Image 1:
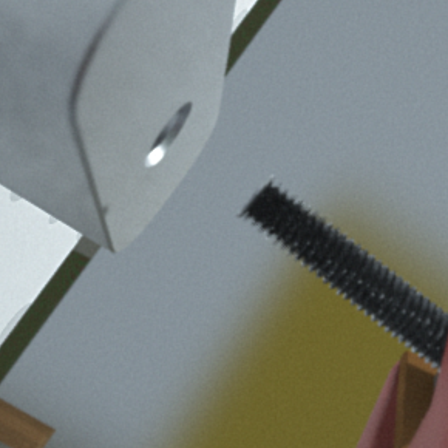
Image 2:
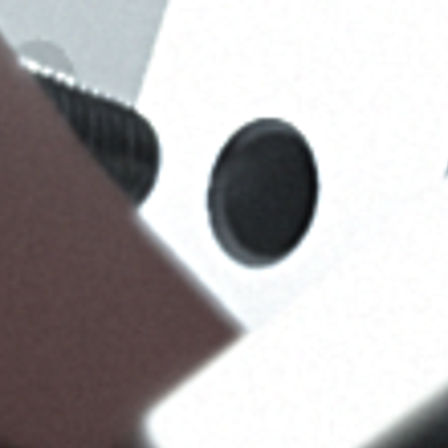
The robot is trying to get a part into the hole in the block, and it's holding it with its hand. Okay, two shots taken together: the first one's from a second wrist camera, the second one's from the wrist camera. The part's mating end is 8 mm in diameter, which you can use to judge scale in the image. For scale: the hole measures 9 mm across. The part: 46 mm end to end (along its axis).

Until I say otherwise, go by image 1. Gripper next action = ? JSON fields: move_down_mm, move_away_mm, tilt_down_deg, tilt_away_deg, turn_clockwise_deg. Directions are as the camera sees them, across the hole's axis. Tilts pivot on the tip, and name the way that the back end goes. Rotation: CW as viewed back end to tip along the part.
{"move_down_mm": -0.7, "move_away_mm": 0.9, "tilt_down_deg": -5, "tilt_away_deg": -3, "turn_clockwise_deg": 0}

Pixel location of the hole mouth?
(169, 134)

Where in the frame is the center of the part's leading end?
(253, 194)

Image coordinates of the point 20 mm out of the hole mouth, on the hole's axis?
(292, 213)

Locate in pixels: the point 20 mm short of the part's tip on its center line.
(364, 281)

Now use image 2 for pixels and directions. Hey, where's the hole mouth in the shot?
(261, 191)

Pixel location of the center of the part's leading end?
(121, 164)

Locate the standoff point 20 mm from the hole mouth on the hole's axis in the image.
(49, 132)

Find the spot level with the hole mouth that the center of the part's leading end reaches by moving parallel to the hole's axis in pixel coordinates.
(268, 204)

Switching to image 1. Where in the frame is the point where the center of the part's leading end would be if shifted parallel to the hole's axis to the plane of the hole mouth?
(164, 138)

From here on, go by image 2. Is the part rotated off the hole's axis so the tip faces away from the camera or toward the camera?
away

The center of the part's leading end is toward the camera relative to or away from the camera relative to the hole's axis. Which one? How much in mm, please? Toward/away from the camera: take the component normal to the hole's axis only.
toward, 0.9 mm
